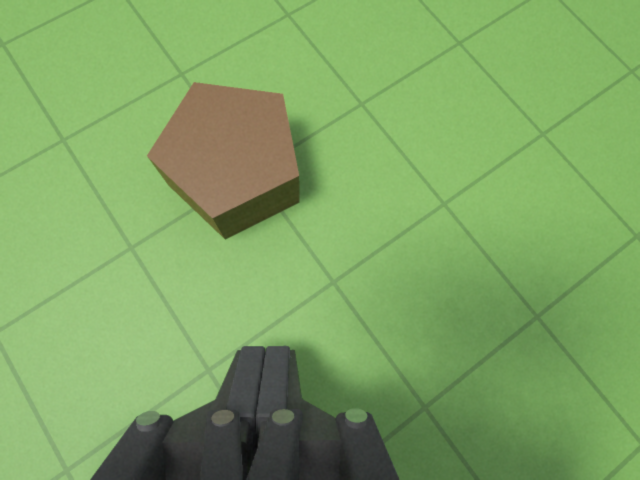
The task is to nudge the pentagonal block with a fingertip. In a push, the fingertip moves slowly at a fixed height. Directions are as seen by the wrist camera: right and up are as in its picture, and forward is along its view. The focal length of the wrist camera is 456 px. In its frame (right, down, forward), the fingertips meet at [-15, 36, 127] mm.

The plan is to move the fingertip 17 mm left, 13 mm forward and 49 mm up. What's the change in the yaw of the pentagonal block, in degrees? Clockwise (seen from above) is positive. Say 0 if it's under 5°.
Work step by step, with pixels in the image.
The push goes from [266, 369] to [215, 197].
In the image, it goes mostly up.
The center of mass is at [232, 160].
The push's line passes left of the center of mass.
Pushing up, left of the center of mass, turns it clockwise.
Answer: 20

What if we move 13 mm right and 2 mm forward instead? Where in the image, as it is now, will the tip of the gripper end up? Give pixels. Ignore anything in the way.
[313, 366]
